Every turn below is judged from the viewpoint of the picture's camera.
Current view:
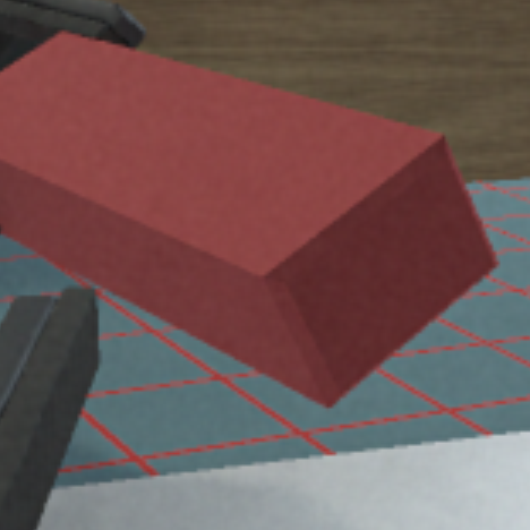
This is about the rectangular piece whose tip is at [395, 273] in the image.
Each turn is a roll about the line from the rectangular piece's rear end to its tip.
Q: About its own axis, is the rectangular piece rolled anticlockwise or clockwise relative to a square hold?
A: clockwise

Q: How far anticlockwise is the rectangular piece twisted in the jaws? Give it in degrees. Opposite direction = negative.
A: -19
